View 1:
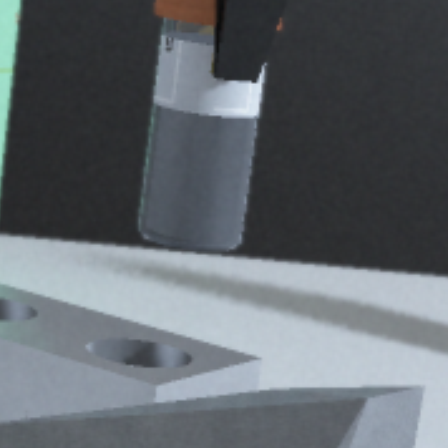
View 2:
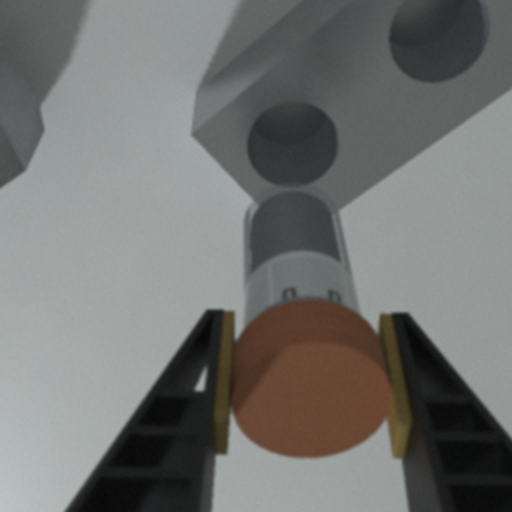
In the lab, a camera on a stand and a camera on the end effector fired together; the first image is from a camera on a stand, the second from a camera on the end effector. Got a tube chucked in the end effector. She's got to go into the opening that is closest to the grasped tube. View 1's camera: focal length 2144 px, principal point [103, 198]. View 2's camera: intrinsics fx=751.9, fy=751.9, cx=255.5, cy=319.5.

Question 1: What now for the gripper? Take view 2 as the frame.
Move the tube 2.3 mm right and 6.2 mm to the near side. Then slide it straight in.
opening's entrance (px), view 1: [139, 353]
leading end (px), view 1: [188, 240]
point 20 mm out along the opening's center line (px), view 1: [152, 254]
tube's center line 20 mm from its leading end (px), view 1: [201, 139]
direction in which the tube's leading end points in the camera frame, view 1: [-0.12, 0.98, 0.18]
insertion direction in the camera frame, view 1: [-0.12, 0.98, 0.18]
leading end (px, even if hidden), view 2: [291, 224]
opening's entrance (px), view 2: [292, 146]
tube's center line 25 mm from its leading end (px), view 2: [299, 294]
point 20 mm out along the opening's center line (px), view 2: [298, 187]
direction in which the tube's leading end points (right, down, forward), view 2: [-0.02, -0.61, 0.79]
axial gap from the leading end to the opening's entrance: 23.6 mm
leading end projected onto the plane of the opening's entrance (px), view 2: [285, 172]
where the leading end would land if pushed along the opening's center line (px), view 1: [173, 356]
